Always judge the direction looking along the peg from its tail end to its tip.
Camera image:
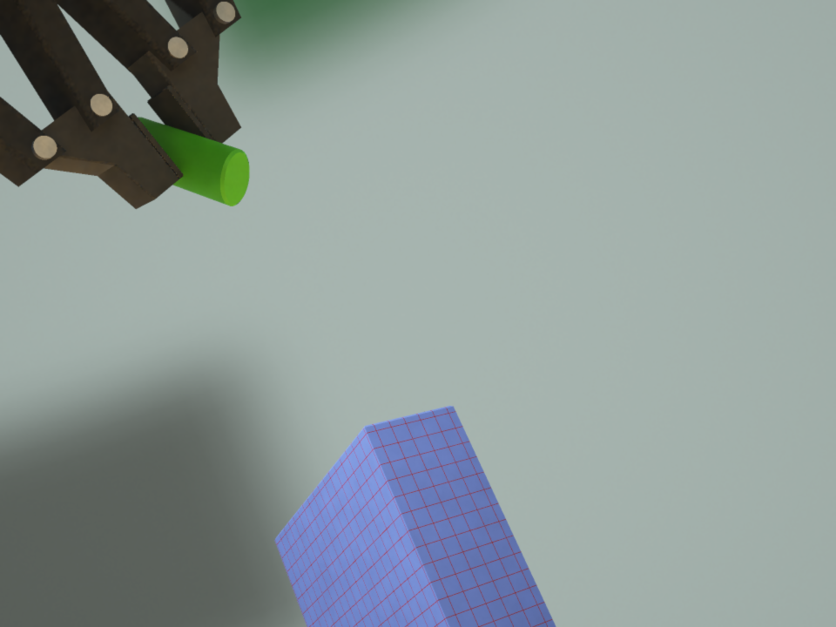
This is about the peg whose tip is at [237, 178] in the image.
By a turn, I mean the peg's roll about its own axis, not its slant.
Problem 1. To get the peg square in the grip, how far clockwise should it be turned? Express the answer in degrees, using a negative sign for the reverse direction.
31
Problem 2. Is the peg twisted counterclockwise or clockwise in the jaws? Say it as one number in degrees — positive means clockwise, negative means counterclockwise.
-31
